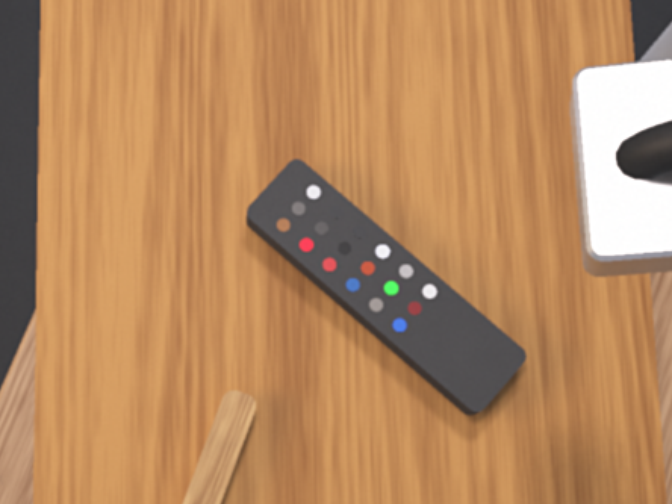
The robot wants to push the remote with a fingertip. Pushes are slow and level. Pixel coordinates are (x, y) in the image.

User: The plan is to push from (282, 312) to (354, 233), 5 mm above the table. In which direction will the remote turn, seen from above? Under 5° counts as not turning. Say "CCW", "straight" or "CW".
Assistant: CW
